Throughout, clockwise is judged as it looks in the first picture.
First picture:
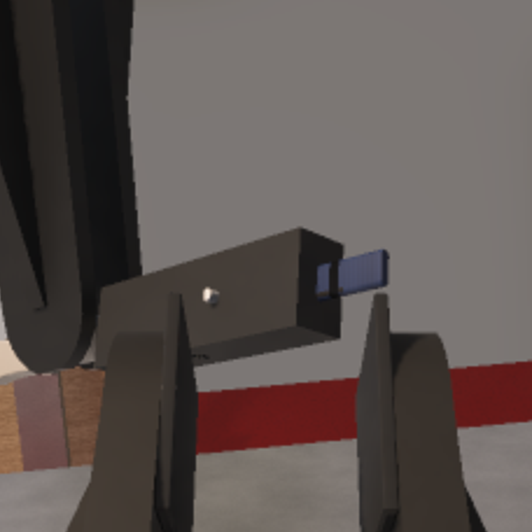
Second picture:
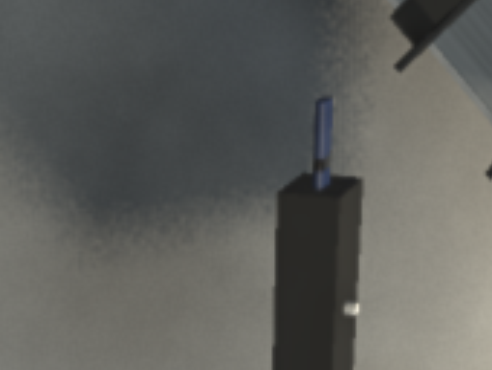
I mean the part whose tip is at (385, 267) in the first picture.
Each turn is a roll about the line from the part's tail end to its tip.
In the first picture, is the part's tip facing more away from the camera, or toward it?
Toward
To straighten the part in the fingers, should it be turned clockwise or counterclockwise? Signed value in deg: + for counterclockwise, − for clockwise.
+15
